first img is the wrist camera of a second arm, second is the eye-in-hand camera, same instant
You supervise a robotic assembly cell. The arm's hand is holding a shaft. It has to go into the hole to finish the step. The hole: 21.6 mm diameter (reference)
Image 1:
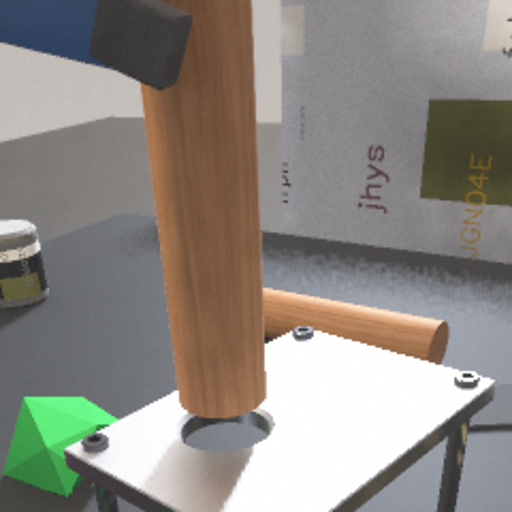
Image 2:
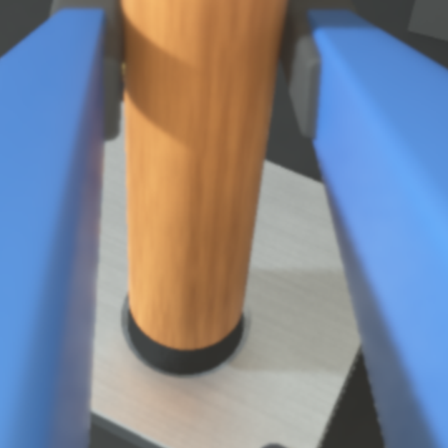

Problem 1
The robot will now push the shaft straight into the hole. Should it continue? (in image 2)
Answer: Yes. It's lined up and straight, so slide it straight in.
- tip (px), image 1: (222, 396)
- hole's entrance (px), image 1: (225, 425)
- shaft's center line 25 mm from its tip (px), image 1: (214, 290)
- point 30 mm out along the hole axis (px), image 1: (216, 302)
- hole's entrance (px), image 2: (186, 316)
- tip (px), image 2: (186, 295)
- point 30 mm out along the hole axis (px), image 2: (190, 225)
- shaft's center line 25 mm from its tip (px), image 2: (191, 217)
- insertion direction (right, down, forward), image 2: [-0.04, 0.67, 0.74]
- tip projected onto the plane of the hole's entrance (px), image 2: (185, 317)
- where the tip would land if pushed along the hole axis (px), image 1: (224, 425)

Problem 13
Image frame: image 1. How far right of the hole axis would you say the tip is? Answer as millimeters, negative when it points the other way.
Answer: -0.1
